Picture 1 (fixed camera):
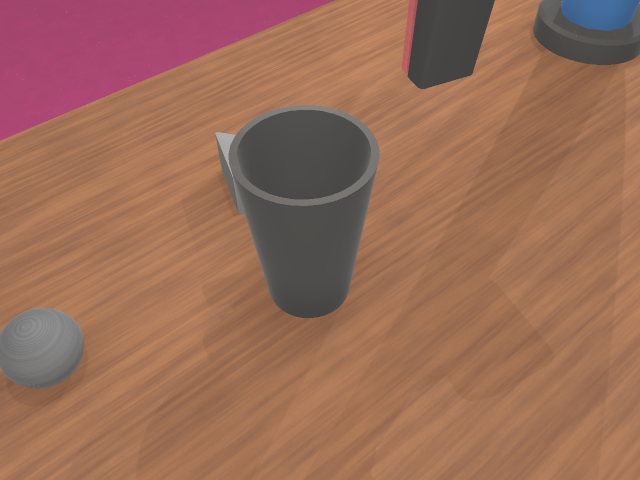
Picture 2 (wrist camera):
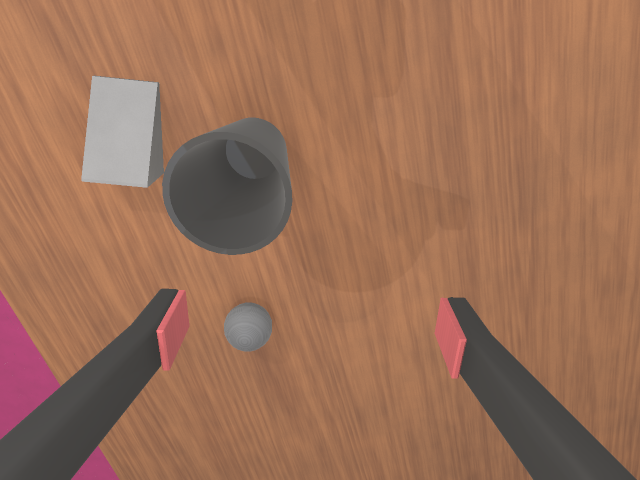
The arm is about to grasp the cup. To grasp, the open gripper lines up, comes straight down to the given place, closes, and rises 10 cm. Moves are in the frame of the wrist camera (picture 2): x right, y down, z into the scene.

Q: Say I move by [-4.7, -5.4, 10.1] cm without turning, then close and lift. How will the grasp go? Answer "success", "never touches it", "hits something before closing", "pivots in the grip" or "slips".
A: success

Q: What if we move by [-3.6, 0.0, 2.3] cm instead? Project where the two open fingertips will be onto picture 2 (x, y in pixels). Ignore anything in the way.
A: [108, 298] and [322, 304]

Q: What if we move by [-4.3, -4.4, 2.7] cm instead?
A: [95, 177] and [304, 184]

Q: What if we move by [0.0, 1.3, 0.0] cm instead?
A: [188, 350] and [436, 357]

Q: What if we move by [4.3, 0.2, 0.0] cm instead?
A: [327, 314] and [575, 321]

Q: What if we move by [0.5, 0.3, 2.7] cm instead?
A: [224, 304] and [432, 310]

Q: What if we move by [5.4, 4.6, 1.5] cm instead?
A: [357, 433] and [580, 439]

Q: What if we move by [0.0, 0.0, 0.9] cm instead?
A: [196, 304] and [429, 311]

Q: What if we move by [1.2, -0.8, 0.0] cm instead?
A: [227, 283] and [476, 291]
